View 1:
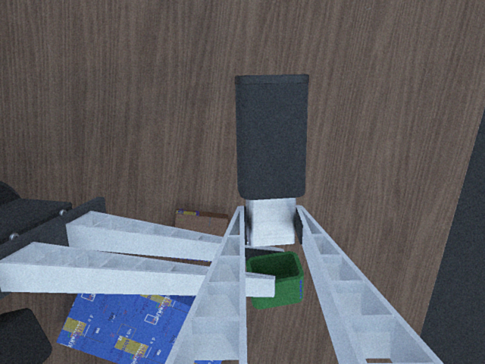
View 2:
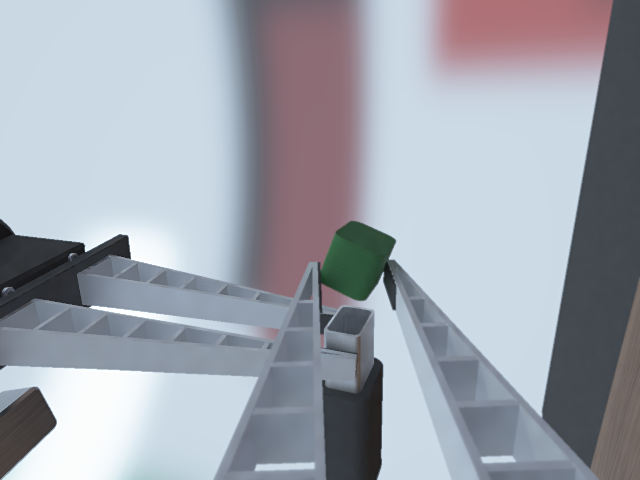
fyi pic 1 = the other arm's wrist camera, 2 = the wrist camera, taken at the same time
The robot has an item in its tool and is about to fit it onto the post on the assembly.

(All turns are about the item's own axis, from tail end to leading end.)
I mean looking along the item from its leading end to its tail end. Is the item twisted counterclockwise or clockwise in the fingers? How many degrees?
counterclockwise, 21.6 deg
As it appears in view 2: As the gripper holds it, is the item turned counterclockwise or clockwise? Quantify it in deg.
clockwise, 21.6 deg
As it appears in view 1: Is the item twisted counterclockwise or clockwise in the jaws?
counterclockwise
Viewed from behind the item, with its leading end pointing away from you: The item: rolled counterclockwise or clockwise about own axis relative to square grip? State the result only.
clockwise
